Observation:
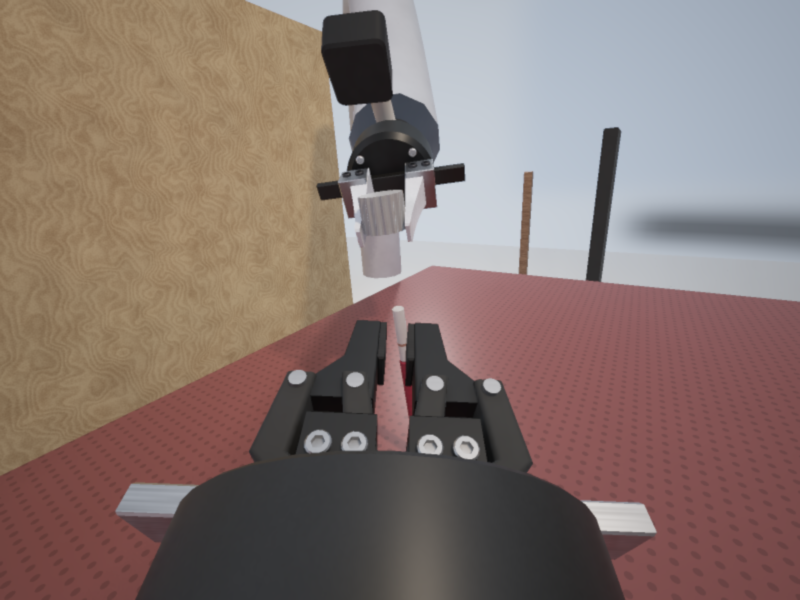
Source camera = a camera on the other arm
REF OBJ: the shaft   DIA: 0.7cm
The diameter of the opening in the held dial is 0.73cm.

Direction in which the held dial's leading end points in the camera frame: [0.14, 0.92, 0.38]
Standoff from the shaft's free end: 45.9 mm
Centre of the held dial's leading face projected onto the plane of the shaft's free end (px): (397, 307)
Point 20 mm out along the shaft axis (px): (392, 275)
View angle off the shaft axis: 66°
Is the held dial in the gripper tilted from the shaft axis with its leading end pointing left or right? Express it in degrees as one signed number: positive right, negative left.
0
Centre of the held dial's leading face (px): (385, 230)
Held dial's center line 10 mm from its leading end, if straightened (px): (382, 211)
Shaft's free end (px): (397, 307)
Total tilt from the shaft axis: 0°
